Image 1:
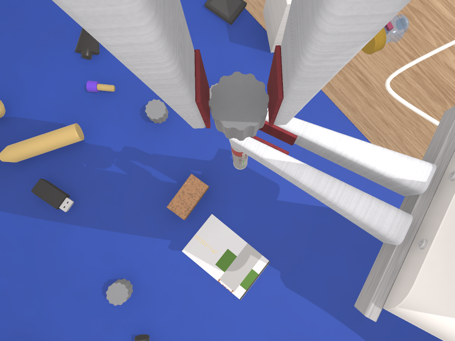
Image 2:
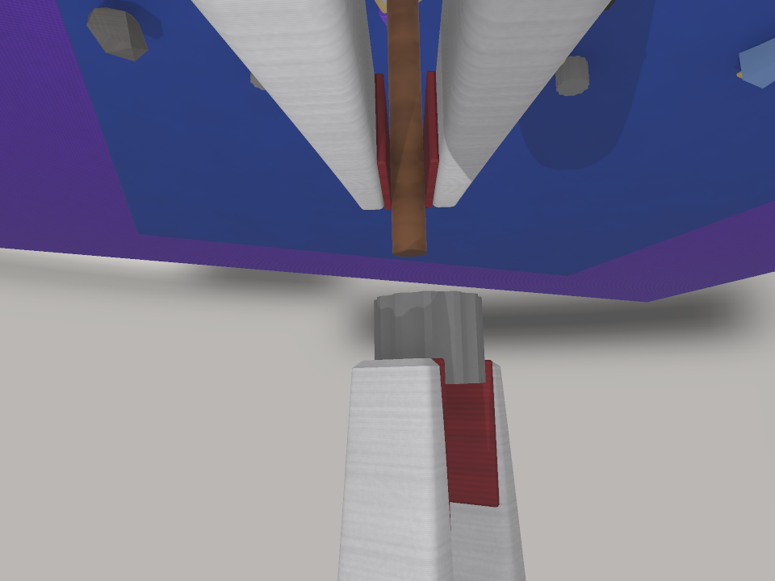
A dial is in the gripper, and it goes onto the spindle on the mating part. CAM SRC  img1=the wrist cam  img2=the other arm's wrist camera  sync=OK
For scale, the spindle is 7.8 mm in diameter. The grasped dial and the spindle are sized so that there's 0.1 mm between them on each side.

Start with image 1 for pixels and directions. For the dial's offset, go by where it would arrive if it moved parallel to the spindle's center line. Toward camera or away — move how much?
3.9 mm away from the camera.
